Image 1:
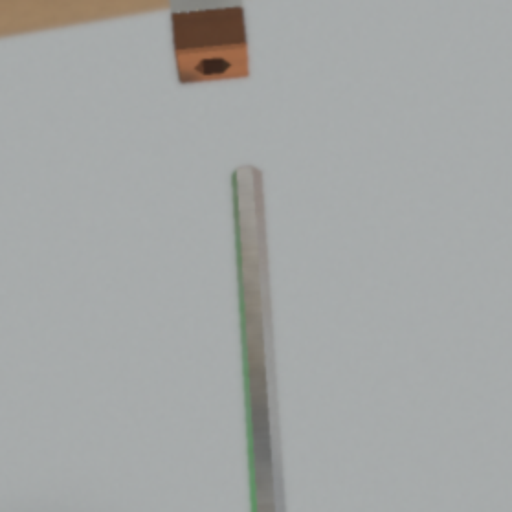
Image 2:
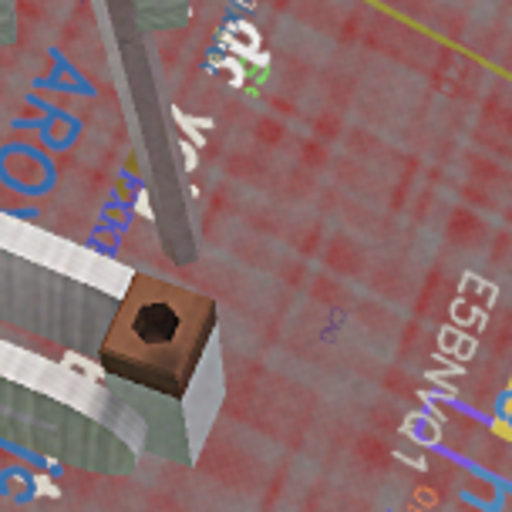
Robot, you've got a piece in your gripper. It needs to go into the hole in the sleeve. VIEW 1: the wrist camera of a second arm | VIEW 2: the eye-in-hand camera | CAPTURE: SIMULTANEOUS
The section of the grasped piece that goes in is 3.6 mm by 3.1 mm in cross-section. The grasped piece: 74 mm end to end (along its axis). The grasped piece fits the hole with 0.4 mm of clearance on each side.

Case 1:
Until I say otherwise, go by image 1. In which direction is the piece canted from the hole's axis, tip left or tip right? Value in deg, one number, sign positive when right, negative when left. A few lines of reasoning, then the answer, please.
Tip at [246, 171]
30 mm back along its center line: [263, 435]
If it were straight, that would be at [274, 437]
The difference has a component of 10.9 px left
At about 9.82 px/mm, that's 10.9 / 9.82 = 1.1 mm
Its tail end leans asin(1.1 / 30) = 2° that way, so its tip points right
So: 2
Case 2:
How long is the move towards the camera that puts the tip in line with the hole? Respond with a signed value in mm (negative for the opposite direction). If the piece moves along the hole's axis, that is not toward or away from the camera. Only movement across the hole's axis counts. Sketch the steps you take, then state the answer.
Image 1: tip at [246, 171], hole at [212, 66]
Image 2: tip at [184, 248], hole at [156, 323]
Let g be the gap along the axis, d the offset away from image 1's camera, and s the offset to the right in image 1
s ≈ 2.6 mm
In image 1 it looks 12.0 mm out along the axis: 0.87 g + 0.49 d - 0.01 s = 12.0
In image 2 it looks 3.4 mm across the axis (right is positive): 0.85 d + 0.53 s = 3.4
Solving: g = 12.5 mm, d = 2.4 mm
So: 2.4
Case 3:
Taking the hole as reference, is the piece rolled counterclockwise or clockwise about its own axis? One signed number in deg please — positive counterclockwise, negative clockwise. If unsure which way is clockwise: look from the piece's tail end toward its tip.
8
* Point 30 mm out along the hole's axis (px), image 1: [236, 316]
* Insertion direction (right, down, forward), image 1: [-0.08, -0.90, 0.42]
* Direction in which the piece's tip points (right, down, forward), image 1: [-0.04, -0.89, 0.45]
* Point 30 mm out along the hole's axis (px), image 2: [129, 172]
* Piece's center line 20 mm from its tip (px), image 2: [156, 144]
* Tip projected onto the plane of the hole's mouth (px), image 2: [192, 307]
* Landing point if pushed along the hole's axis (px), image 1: [236, 74]
